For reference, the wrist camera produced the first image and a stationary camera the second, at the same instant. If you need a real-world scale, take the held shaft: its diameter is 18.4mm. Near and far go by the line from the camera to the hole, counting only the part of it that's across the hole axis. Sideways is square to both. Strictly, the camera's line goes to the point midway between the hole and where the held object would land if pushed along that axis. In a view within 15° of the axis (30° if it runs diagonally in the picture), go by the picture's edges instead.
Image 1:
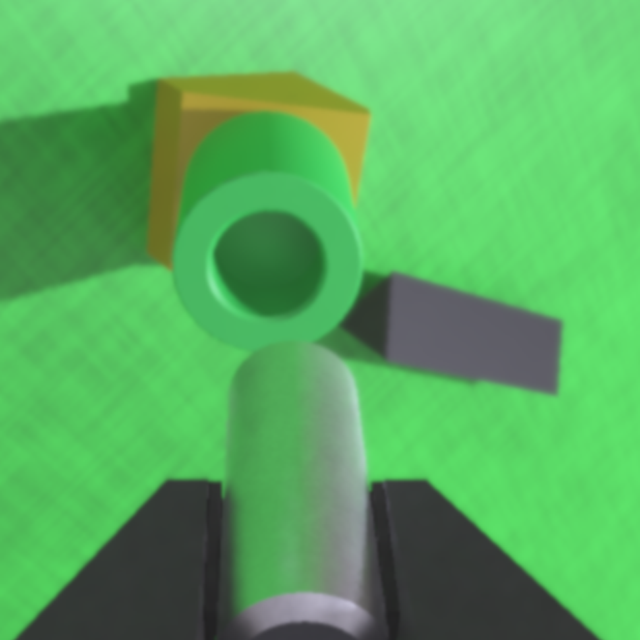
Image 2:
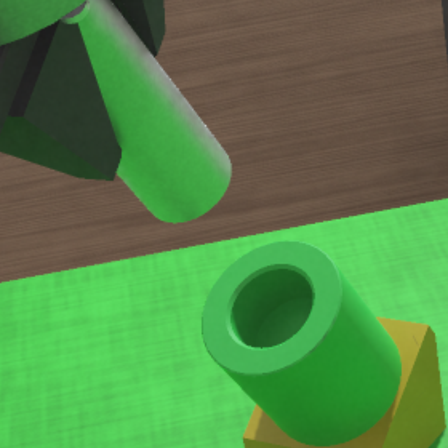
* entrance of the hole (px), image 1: (267, 267)
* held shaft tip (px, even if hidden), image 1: (291, 391)
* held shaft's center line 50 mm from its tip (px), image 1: (301, 622)
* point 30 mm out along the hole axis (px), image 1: (268, 346)
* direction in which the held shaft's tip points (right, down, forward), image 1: [0.01, -0.60, 0.80]
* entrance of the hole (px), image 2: (269, 306)
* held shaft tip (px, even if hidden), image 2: (192, 187)
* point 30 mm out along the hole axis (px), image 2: (205, 231)
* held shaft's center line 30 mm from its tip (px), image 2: (116, 94)
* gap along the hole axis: 41 mm
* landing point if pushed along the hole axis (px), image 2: (281, 292)
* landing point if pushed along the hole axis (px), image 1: (286, 276)
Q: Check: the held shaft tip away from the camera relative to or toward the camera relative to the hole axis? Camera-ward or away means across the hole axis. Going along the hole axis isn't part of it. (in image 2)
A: away
